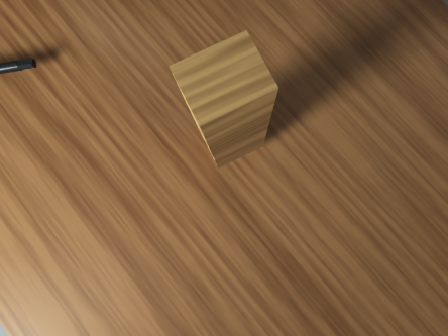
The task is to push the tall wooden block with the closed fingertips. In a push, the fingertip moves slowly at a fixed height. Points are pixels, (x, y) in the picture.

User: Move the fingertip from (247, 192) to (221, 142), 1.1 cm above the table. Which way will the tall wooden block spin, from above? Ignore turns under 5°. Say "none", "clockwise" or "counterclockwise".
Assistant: clockwise
